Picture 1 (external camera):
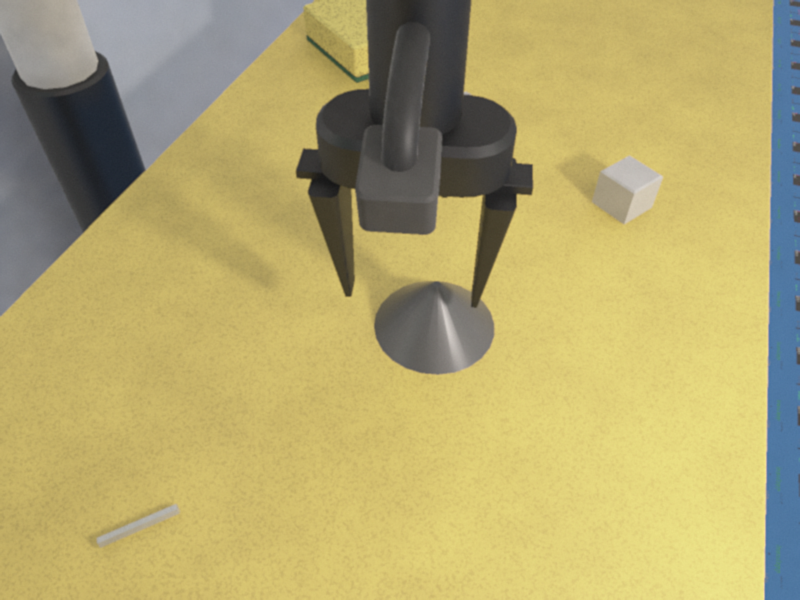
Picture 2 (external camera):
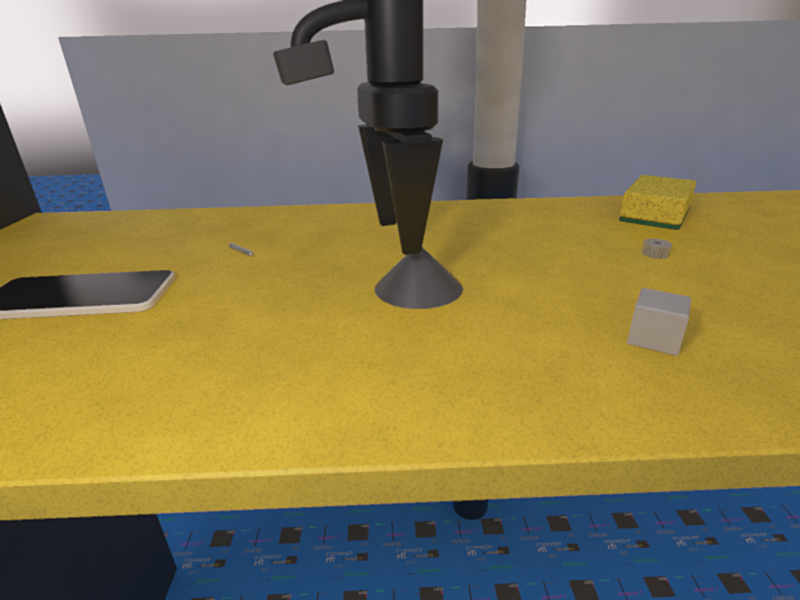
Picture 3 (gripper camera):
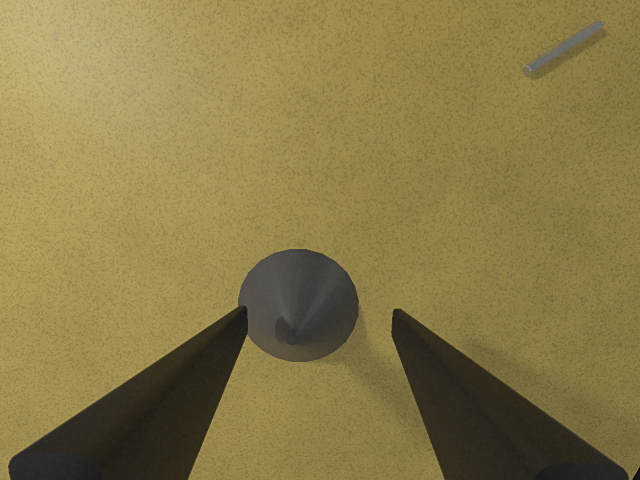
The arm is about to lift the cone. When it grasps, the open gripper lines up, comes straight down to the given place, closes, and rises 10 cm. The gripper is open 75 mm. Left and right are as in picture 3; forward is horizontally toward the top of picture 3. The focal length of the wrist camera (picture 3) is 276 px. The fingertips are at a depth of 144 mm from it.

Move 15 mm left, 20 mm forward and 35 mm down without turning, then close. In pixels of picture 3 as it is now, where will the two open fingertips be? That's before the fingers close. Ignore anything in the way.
(236, 264) and (355, 266)

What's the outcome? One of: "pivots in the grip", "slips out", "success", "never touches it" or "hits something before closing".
slips out

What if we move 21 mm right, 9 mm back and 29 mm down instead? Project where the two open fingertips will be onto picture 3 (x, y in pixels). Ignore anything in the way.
(294, 310) and (413, 312)

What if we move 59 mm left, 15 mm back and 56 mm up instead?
(31, 437) and (255, 442)
